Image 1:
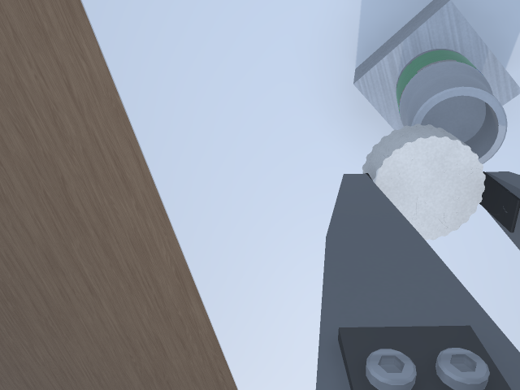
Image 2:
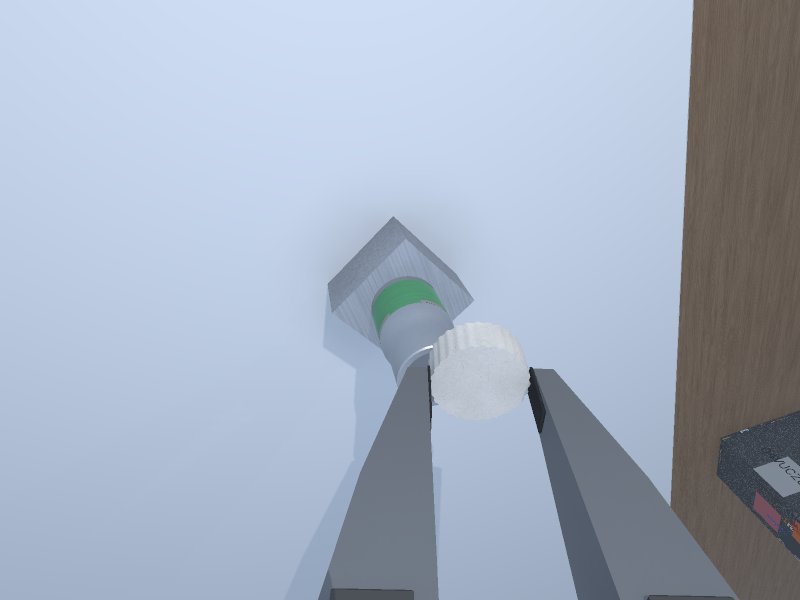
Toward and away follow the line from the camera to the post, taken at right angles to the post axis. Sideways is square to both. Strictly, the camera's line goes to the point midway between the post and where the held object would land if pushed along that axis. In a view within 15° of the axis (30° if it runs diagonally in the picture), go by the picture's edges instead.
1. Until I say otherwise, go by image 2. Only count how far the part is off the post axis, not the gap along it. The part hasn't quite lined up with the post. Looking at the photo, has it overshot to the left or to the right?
It has overshot to the right.
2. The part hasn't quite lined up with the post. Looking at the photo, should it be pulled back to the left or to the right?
It should be pulled back to the left.
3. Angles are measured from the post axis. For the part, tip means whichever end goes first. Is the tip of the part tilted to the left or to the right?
The tip is tilted to the right.
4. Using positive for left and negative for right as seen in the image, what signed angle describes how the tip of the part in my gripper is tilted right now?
-13°
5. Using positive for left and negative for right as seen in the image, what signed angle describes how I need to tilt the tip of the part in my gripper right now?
13°
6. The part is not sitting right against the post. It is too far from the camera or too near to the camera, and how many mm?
Too near to the camera, by 6 mm.
